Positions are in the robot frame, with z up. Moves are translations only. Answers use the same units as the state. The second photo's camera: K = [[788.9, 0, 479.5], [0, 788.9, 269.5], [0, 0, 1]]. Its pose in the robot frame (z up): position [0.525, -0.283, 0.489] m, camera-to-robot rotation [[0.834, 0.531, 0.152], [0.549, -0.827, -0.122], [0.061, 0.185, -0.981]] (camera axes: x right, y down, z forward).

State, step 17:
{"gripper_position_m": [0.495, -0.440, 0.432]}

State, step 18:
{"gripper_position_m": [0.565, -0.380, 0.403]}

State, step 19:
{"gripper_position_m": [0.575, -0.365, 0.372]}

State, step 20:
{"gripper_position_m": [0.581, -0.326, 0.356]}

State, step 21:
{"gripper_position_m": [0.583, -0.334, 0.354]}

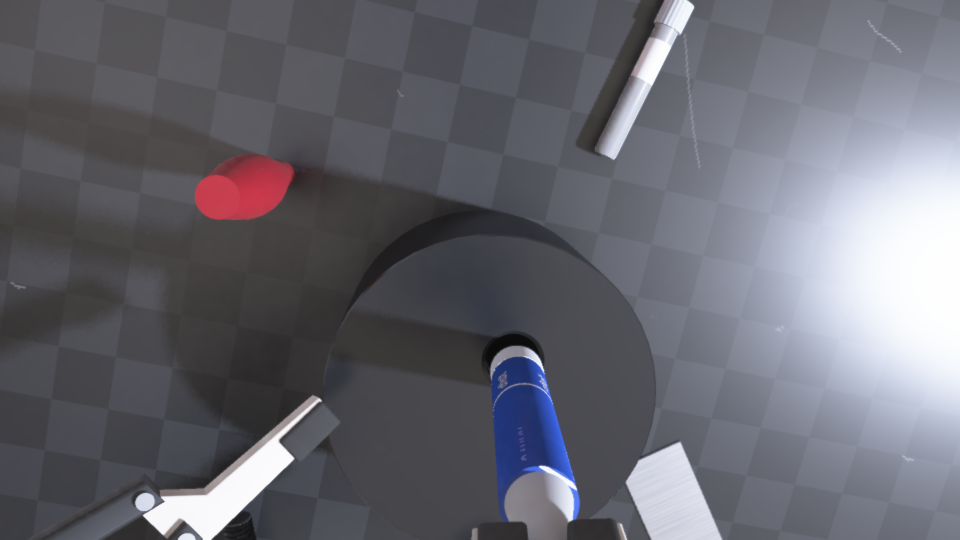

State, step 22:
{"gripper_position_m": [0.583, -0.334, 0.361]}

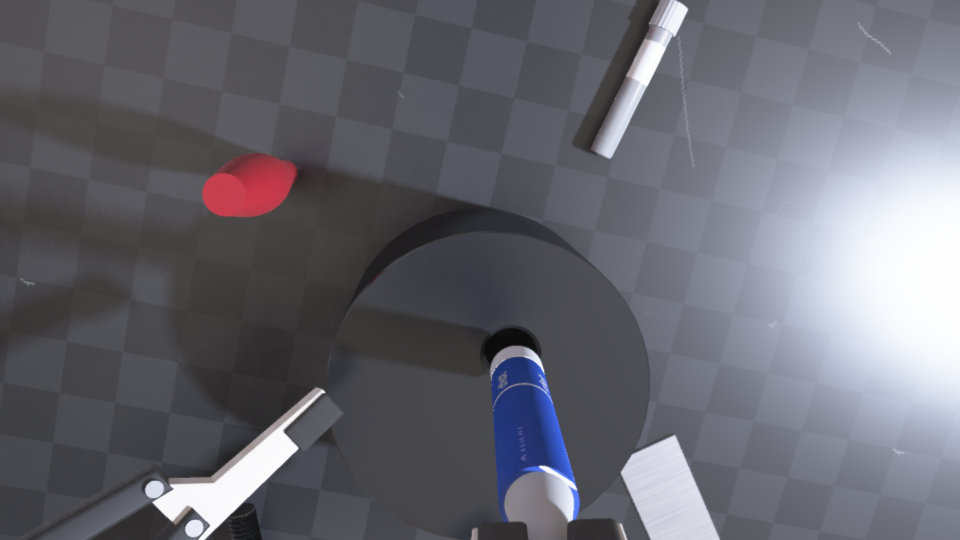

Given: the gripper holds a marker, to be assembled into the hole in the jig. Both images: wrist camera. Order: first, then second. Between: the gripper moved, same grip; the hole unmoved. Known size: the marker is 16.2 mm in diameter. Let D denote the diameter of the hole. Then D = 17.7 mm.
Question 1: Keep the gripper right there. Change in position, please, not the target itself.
[0.000, 0.000, 0.000]
